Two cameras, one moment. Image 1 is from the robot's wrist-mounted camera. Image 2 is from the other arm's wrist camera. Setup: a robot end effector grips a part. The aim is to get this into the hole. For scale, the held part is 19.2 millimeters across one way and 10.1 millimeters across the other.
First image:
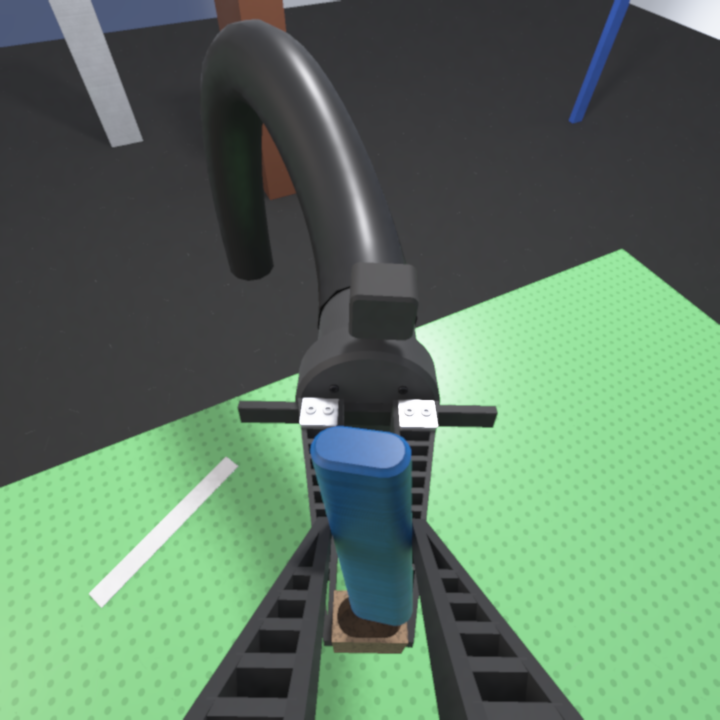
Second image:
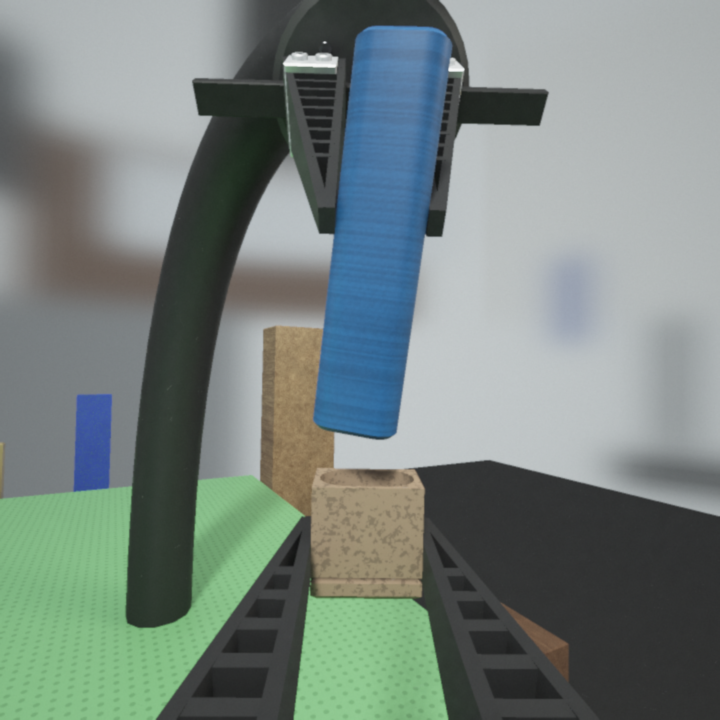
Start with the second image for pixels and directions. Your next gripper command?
Swing the part's tail end 6° to the left and 7° away from the viewer, pivoting on its tip. Roll it 12° anticlockwise, as seen from its tail end. Move the part 0.32 cm to the right and 0.09 cm away from the viewer. Then push it straight in.
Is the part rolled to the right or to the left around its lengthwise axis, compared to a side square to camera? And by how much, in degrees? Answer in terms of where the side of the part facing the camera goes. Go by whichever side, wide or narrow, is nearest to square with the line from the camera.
Left, 10°
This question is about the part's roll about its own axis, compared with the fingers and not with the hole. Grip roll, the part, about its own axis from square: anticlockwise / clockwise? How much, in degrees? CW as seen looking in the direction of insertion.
Clockwise, 12°
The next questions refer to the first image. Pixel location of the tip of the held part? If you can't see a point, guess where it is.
(381, 605)
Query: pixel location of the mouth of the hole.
(369, 615)
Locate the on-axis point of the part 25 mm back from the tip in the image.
(376, 571)
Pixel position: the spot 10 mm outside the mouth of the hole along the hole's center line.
(371, 609)
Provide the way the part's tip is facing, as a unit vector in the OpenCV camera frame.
[0.08, 0.73, 0.68]
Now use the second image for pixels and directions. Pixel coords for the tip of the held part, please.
(354, 430)
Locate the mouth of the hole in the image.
(367, 477)
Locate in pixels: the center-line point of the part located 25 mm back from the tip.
(368, 320)
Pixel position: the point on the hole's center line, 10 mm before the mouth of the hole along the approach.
(367, 434)
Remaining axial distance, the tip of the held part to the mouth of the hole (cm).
1.10 cm
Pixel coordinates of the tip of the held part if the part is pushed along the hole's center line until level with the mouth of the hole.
(353, 478)
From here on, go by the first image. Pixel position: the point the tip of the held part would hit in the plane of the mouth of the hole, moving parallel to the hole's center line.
(379, 613)
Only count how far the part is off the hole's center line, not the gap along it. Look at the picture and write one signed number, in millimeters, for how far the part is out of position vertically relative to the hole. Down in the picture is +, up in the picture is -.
-0.8 mm
